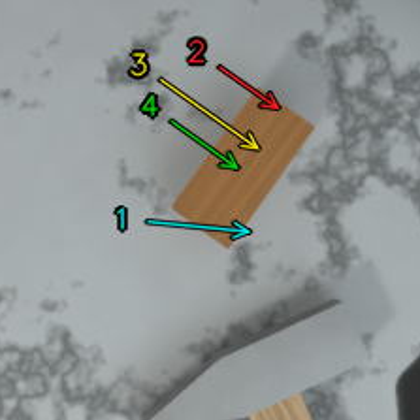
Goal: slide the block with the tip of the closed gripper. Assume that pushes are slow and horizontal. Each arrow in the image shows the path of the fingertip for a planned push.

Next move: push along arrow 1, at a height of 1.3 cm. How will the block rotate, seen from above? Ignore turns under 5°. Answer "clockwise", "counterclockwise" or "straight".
counterclockwise

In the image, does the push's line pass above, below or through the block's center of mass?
Below it

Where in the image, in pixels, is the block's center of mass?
[241, 170]

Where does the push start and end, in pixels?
From [147, 221] to [248, 231]
